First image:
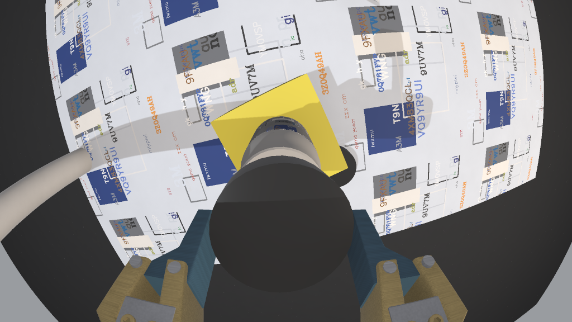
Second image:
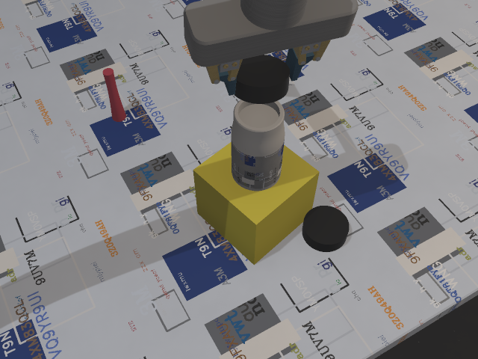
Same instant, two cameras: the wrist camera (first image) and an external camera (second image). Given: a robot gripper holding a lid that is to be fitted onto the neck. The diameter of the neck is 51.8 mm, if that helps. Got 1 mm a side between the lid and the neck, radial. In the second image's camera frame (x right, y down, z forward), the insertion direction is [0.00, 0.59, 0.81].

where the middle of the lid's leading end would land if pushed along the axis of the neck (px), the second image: [258, 110]
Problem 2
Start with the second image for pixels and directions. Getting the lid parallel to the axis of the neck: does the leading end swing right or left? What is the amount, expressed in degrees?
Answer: right, 0.1°
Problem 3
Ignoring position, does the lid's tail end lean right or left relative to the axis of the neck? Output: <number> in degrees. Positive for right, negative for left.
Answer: 0.1
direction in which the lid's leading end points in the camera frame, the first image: [-0.07, -0.16, 0.98]
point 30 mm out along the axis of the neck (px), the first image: [280, 218]
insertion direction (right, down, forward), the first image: [0.00, -0.33, 0.94]
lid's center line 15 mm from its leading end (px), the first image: [282, 232]
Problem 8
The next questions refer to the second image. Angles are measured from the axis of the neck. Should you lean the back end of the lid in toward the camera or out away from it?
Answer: toward
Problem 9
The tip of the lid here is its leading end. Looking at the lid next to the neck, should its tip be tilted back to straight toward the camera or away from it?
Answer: Its tip should be tilted back away from the camera.
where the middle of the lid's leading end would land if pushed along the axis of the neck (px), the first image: [280, 186]
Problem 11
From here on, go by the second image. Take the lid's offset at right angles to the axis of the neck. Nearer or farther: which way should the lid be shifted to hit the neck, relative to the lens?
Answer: Nearer
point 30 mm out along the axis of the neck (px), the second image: [259, 90]
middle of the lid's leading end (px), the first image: [280, 217]
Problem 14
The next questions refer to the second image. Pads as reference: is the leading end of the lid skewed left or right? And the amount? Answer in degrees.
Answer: left, 3.9°
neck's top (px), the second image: [258, 112]
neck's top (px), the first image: [280, 190]
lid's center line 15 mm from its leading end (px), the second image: [259, 73]
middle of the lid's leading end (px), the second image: [259, 86]
